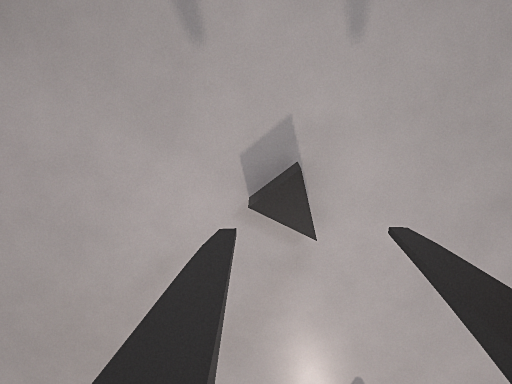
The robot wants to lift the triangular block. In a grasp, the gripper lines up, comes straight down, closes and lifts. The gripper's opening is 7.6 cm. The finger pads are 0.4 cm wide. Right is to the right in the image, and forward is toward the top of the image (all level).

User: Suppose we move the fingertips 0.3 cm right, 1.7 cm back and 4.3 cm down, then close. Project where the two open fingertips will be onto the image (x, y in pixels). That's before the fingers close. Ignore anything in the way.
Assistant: (247, 223) and (361, 222)

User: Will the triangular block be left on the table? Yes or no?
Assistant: No

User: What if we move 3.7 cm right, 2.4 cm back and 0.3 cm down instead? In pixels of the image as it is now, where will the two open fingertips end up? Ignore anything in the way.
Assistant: (306, 268) and (448, 267)
